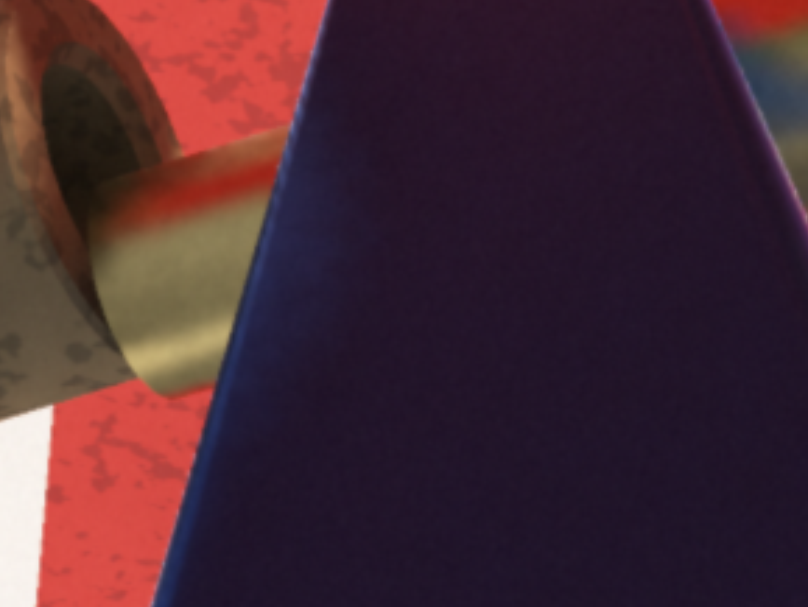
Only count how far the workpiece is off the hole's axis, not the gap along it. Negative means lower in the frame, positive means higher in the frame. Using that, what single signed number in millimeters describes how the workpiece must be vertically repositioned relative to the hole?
+6.0 mm

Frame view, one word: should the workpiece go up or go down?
up

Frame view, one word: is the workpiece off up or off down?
down

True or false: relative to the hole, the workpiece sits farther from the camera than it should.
False
